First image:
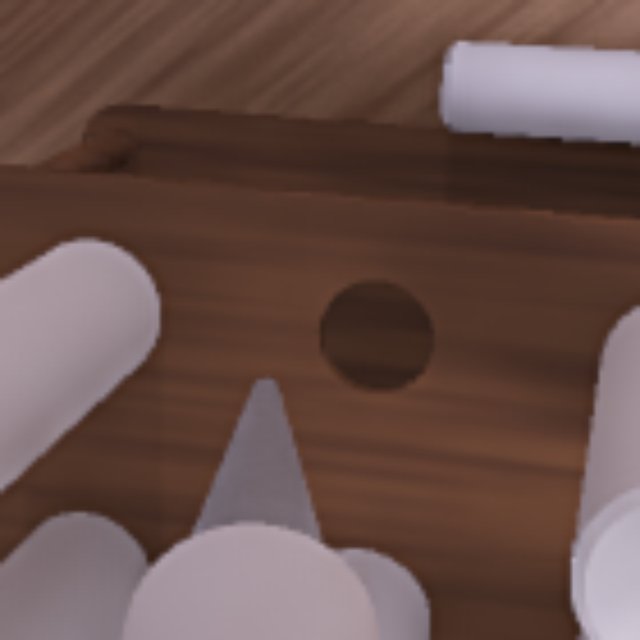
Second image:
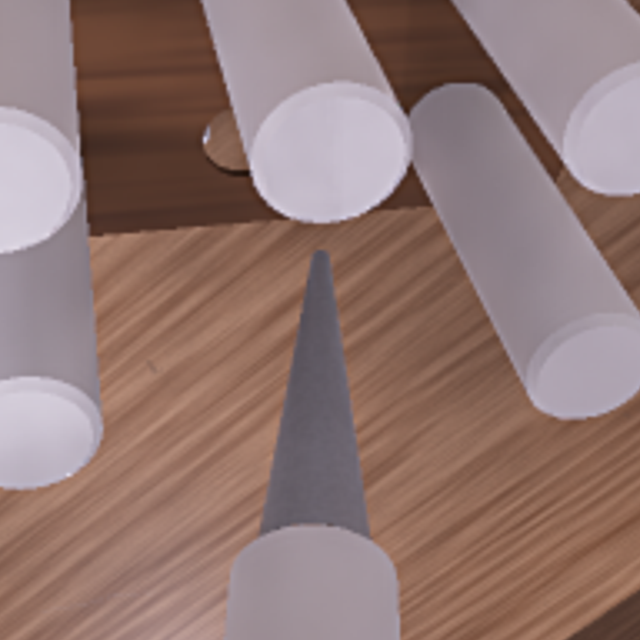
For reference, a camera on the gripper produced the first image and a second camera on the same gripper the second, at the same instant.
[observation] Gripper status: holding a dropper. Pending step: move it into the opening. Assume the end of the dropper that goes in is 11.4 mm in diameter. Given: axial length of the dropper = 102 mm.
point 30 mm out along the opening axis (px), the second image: (283, 269)
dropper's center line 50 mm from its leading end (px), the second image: (313, 592)
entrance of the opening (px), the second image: (245, 141)
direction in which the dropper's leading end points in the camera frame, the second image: [0.01, -0.53, 0.85]
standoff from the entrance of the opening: 26.0 mm
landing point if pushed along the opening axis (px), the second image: (283, 148)
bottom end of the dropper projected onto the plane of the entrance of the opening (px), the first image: (324, 315)
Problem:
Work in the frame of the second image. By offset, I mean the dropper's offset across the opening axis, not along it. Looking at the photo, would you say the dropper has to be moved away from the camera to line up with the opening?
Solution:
No
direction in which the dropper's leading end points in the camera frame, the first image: [0.01, -0.19, 0.98]
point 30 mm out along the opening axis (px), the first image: (316, 430)
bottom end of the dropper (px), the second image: (320, 257)
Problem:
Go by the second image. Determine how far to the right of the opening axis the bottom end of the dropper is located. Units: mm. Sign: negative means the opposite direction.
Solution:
4.8
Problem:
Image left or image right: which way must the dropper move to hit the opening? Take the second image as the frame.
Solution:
Image left
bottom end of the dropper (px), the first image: (265, 390)
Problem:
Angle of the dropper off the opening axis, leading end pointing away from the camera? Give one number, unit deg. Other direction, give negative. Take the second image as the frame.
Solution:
3
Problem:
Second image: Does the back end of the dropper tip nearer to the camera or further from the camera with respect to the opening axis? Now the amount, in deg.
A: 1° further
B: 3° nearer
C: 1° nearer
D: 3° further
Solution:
B
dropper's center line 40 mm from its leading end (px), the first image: (255, 581)
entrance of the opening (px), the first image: (376, 337)
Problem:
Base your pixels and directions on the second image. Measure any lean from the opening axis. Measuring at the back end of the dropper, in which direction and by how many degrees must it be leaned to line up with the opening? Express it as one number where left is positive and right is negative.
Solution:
-12°
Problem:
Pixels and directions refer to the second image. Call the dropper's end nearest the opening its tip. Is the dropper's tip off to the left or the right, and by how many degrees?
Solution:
The right, 12°
